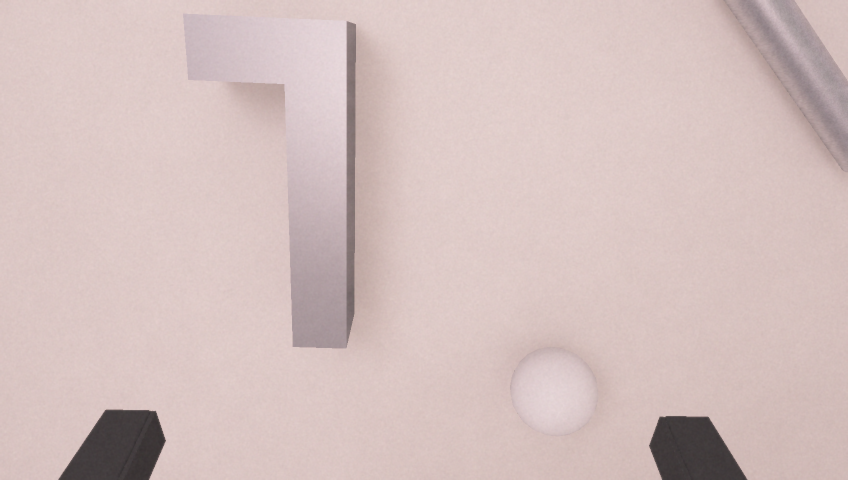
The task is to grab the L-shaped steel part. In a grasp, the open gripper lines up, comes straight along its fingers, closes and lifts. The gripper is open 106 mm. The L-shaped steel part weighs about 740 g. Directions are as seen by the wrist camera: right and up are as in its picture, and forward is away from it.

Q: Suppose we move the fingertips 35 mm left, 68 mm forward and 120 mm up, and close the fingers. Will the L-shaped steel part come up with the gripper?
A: No
